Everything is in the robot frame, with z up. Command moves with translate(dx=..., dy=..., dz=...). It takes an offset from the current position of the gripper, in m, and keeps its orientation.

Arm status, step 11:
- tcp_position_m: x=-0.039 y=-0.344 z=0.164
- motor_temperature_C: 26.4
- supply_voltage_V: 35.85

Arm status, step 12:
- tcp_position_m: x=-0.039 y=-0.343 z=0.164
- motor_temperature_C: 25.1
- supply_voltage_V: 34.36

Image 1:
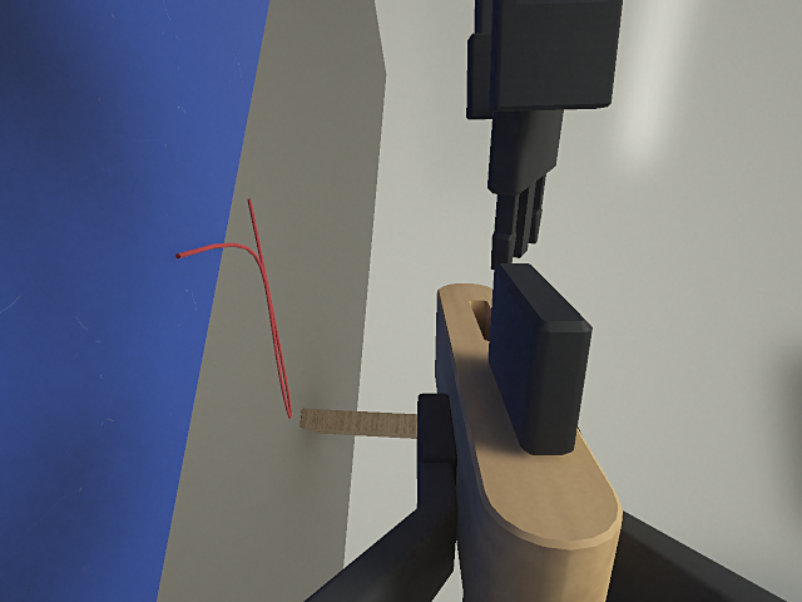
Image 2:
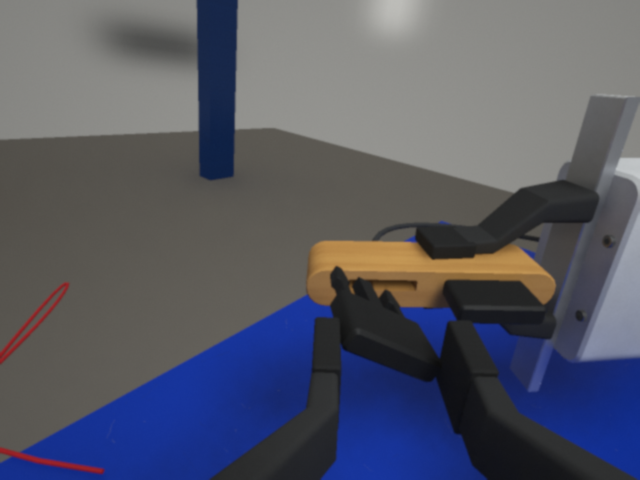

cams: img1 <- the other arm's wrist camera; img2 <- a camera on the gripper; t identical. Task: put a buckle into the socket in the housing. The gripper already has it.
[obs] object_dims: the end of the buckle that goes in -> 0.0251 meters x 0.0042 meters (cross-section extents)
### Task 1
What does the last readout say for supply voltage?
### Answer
34.36 V
